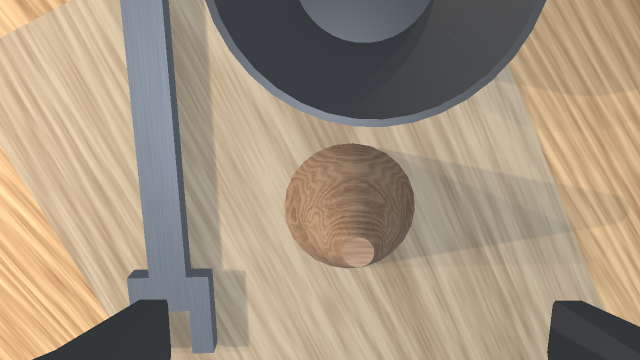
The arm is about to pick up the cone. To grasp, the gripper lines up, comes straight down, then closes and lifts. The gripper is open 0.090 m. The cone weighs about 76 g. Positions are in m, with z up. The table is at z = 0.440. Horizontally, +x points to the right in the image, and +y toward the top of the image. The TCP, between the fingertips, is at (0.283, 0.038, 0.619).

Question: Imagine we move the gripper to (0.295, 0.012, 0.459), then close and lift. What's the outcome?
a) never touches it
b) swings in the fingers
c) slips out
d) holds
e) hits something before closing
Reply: d

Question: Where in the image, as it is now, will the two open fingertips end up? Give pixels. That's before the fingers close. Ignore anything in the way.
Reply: (275, 221) and (440, 222)

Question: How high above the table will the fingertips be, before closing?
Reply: 0.019 m

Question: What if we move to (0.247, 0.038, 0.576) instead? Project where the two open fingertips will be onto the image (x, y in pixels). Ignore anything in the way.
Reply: (93, 257) and (377, 258)

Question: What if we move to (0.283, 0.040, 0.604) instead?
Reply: (183, 292) and (523, 293)

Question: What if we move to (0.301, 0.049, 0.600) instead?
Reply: (254, 254) and (590, 255)
